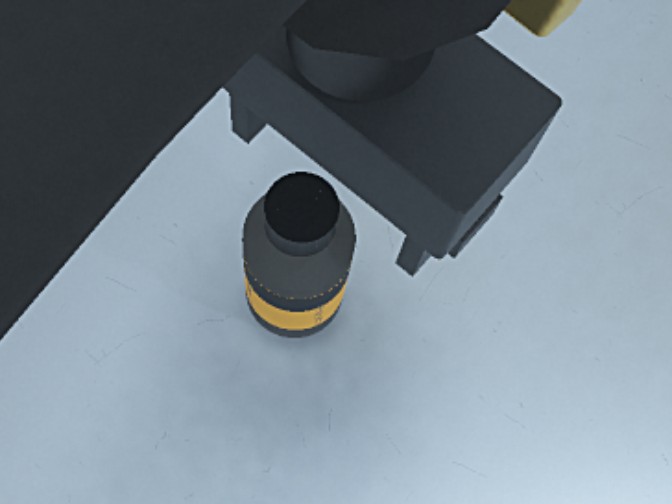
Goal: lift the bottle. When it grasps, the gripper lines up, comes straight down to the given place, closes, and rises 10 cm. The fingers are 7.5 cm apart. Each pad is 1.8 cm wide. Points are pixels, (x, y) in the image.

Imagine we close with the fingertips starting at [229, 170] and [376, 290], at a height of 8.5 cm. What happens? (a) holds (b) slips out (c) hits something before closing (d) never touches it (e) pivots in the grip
a
